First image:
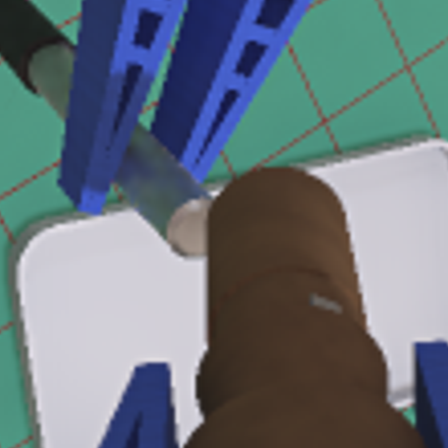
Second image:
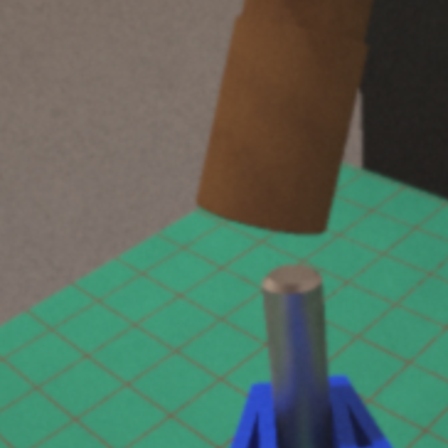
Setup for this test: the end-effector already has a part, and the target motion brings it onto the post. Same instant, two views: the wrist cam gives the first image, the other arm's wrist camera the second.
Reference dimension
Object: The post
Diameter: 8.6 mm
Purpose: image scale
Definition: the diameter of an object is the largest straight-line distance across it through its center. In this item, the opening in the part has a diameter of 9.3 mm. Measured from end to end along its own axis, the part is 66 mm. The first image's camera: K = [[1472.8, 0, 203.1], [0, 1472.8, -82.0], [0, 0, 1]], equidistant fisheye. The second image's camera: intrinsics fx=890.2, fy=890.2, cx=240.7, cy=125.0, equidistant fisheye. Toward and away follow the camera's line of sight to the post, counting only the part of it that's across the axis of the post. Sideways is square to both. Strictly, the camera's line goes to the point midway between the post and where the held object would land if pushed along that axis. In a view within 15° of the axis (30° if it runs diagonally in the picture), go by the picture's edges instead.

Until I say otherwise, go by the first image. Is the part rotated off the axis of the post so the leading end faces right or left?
right
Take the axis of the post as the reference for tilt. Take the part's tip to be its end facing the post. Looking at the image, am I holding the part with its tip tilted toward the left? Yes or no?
No
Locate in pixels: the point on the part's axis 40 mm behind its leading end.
[295, 420]
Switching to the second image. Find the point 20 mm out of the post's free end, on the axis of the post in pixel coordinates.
[279, 136]
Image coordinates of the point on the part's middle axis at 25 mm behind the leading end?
[303, 26]
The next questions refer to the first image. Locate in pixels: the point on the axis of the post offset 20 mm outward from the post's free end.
[262, 298]
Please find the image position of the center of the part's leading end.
[276, 228]
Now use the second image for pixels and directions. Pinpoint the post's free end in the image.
[291, 273]
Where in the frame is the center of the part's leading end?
[260, 217]
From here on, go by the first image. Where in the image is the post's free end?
[201, 232]
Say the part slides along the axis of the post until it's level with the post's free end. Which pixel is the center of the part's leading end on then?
[240, 195]
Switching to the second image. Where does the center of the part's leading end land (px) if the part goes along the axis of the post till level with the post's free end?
[268, 295]
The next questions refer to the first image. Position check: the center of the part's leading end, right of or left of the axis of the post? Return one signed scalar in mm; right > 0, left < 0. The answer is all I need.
+6.9
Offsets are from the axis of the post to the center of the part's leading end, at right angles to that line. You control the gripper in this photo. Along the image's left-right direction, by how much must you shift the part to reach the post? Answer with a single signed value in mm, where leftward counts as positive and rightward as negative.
+6.9 mm
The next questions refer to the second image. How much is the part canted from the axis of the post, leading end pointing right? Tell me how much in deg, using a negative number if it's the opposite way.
-18
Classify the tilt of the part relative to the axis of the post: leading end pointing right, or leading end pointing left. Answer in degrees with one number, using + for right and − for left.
-18
